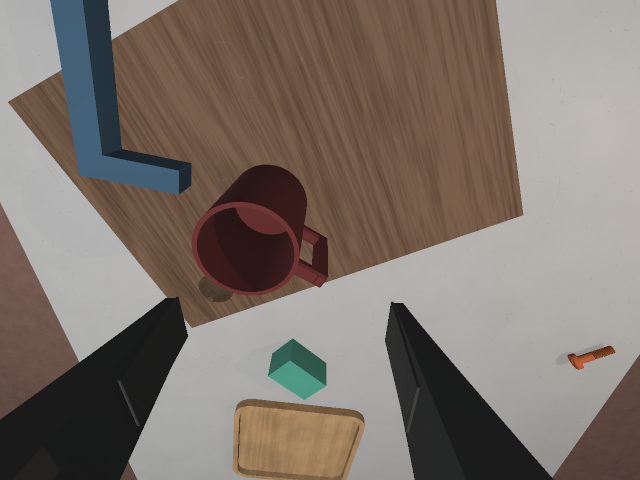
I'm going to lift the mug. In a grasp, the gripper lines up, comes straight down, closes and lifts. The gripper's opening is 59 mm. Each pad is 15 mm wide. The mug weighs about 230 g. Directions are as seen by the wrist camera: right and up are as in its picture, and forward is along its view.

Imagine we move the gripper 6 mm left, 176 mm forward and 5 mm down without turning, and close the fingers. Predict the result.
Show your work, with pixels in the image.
Open fingertips: [268, 270] and [335, 272]
Their height above the table: 62 mm
Way in: a finger hits the mug at [258, 291].
Answer: A finger hits the mug on the way in.
